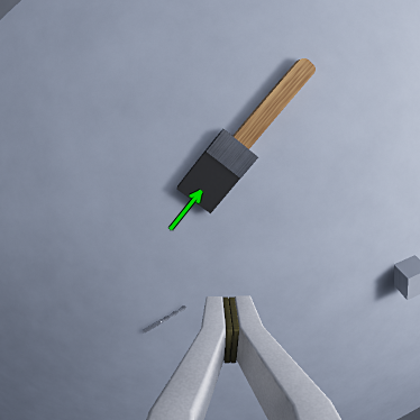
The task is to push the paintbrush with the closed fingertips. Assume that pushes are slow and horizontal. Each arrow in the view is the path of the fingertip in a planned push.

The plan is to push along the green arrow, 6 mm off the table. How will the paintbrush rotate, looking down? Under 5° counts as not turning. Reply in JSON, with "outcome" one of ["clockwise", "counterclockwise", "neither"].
{"outcome": "neither"}
